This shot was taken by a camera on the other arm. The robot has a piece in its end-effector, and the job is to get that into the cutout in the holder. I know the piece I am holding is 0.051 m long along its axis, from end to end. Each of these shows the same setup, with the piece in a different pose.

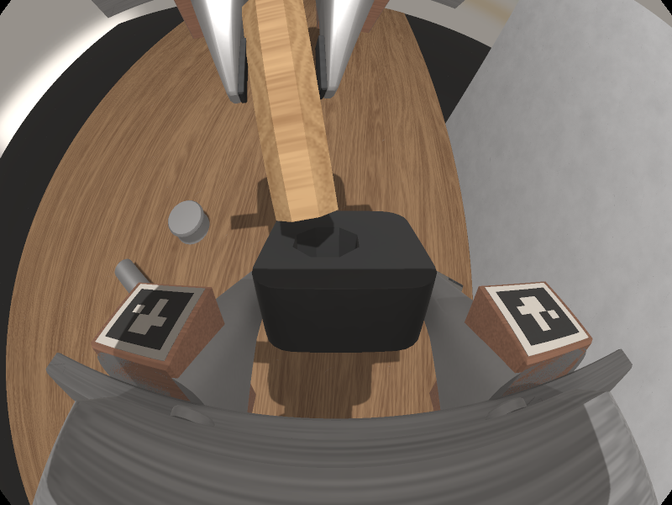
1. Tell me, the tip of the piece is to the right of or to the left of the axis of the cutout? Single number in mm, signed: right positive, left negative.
-4.1
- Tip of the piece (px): [307, 212]
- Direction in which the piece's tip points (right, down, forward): [0.15, 0.92, 0.37]

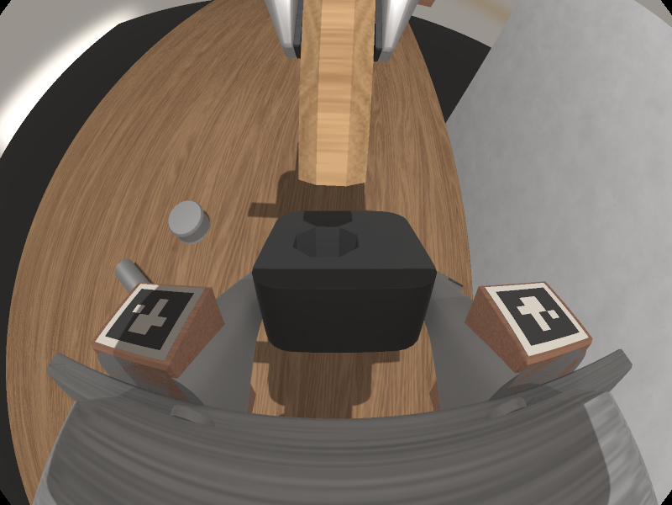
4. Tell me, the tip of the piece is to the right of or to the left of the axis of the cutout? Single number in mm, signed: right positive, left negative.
1.6
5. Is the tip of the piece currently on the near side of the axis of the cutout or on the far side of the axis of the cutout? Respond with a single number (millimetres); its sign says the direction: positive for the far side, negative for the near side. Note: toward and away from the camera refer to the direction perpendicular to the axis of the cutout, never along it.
-0.1
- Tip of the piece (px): [332, 177]
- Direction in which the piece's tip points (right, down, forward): [-0.04, 0.87, 0.50]

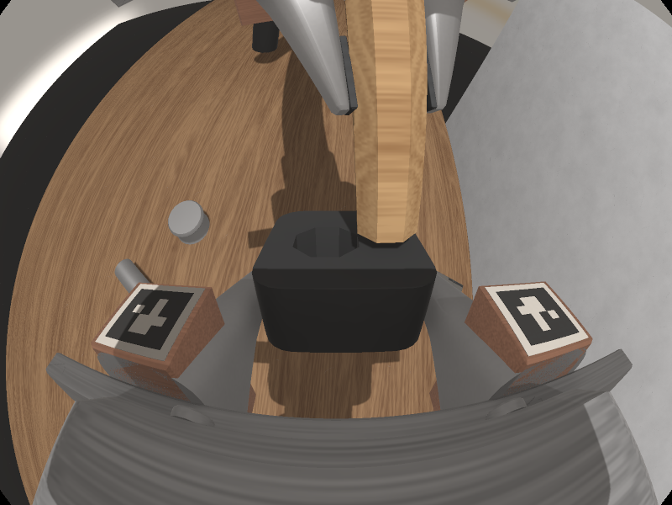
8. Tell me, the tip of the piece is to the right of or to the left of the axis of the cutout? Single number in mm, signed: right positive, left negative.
13.9
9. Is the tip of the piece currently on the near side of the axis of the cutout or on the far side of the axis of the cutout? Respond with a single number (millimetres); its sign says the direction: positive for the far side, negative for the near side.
1.3
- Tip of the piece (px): [386, 225]
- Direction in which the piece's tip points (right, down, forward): [0.07, 0.79, 0.60]
